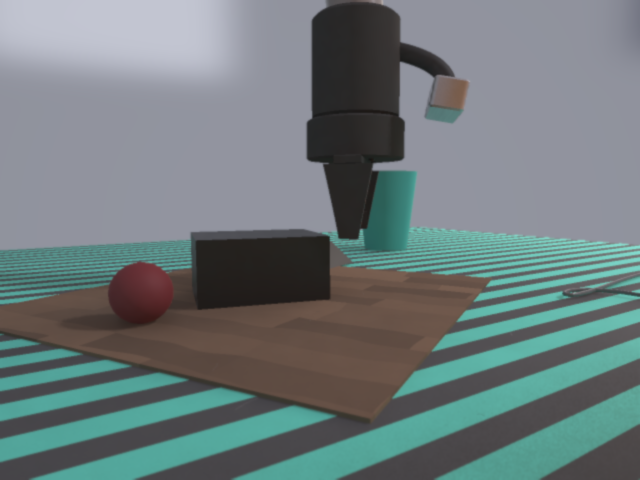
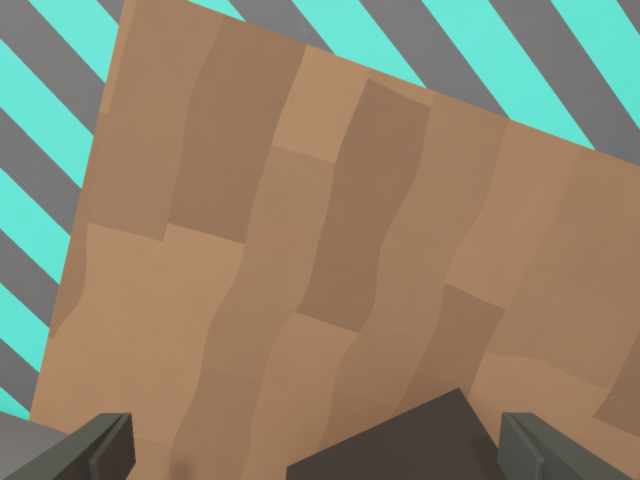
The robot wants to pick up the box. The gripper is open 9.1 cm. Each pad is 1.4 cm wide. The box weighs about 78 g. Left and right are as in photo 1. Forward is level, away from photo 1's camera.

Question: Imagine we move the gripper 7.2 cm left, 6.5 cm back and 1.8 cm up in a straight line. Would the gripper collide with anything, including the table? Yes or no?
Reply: No
